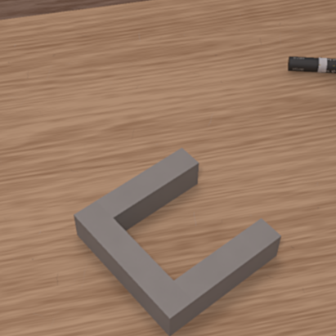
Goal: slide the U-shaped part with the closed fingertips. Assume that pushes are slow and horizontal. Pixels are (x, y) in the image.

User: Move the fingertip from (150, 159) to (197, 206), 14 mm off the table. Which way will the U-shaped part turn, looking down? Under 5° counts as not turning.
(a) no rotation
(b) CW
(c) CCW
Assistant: b
